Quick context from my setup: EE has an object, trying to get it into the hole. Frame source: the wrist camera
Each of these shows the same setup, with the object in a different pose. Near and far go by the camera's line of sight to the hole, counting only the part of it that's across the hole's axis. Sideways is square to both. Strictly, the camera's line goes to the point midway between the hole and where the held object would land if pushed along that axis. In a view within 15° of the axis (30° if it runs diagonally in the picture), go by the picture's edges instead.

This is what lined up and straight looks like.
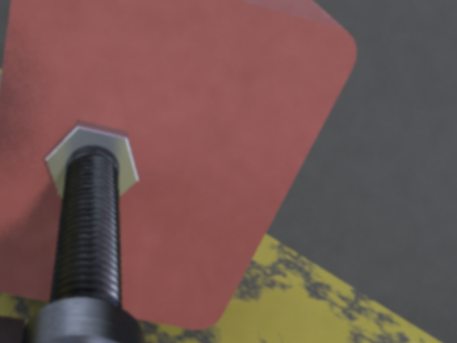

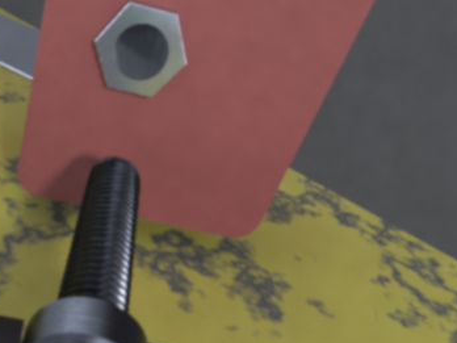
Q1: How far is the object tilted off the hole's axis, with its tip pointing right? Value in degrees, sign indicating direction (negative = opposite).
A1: +5
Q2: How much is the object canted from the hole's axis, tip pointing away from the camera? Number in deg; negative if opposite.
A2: +2
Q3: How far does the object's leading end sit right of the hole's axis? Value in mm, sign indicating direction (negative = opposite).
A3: -10.2
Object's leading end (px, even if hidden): [114, 180]

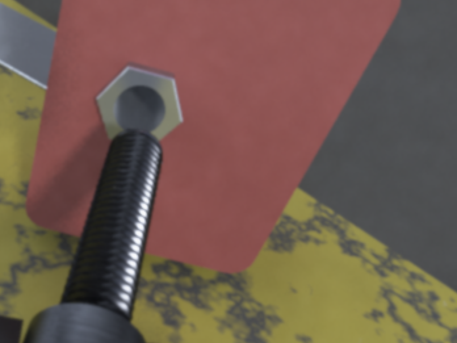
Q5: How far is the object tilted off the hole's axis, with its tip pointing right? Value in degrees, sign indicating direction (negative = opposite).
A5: +5
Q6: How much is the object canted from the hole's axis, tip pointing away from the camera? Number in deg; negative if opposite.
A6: -4
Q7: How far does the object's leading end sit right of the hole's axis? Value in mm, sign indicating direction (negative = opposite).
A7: 0.0
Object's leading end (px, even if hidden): [136, 152]

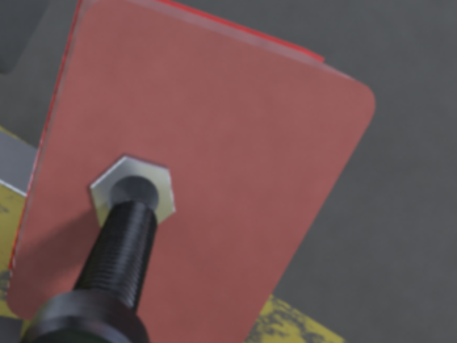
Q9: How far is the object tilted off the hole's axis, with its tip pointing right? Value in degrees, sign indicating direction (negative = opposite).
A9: +11
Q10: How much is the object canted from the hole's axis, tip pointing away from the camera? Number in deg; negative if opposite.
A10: +7
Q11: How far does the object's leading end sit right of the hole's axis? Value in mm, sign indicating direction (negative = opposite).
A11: -1.5
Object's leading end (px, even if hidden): [132, 221]

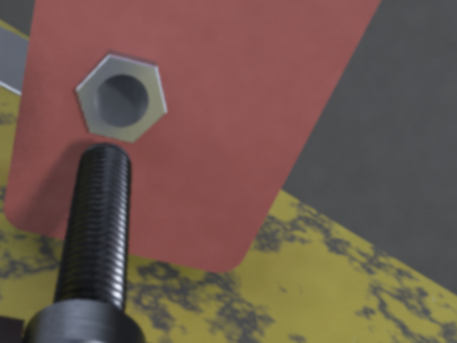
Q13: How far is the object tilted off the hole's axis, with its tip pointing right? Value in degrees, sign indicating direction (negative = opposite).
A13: +2
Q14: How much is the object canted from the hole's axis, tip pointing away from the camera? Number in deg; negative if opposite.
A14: -1
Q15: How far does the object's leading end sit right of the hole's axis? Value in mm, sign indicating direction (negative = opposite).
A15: -4.1
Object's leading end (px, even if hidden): [105, 165]

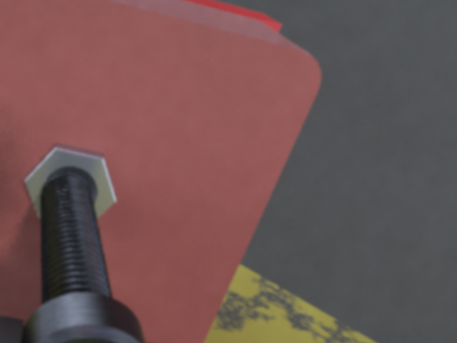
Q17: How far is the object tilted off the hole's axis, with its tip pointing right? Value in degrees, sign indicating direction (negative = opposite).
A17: -5
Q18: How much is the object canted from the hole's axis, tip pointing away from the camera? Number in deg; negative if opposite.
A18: +1
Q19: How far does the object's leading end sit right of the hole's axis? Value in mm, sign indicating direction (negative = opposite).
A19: -1.3
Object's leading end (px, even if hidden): [66, 195]

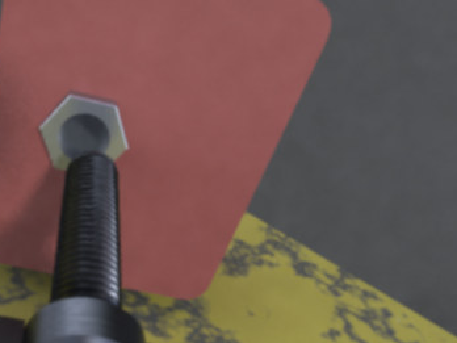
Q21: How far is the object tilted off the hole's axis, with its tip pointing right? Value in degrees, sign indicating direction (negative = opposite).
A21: 0
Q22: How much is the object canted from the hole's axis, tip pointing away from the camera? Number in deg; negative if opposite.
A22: -1
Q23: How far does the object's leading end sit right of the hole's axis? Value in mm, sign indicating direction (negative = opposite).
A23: +3.0
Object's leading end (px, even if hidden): [92, 174]

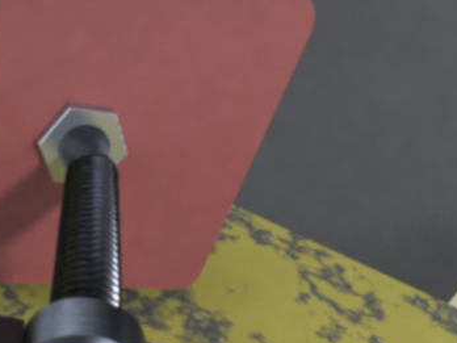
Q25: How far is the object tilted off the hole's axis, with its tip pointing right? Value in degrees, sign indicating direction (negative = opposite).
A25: +12
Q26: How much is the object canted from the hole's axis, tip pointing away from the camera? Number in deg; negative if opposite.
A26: +7
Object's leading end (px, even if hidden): [92, 174]
